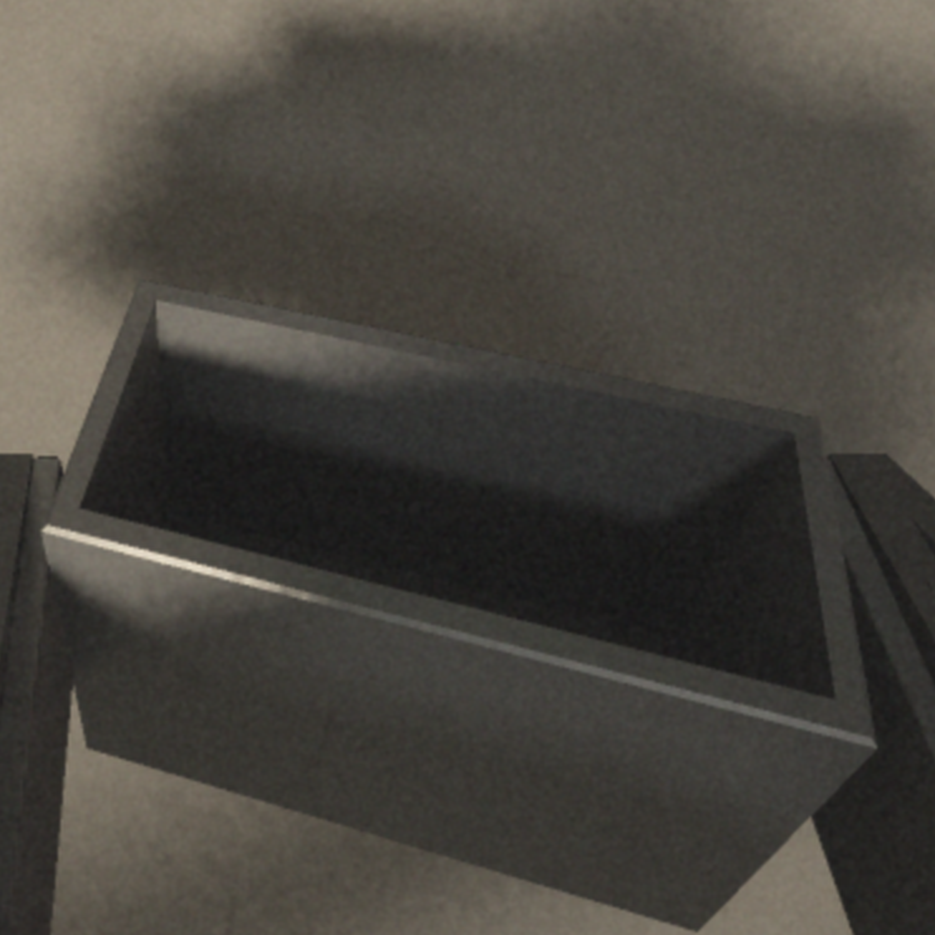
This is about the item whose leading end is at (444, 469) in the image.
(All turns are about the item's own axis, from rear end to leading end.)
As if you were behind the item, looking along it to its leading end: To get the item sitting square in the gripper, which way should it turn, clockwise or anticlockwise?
clockwise

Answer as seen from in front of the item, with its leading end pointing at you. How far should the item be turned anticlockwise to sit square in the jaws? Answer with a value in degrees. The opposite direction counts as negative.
15

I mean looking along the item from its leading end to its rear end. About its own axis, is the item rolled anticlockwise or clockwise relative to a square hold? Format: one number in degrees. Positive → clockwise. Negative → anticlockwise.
15

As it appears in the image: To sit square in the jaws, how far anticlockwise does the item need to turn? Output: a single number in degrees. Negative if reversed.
15
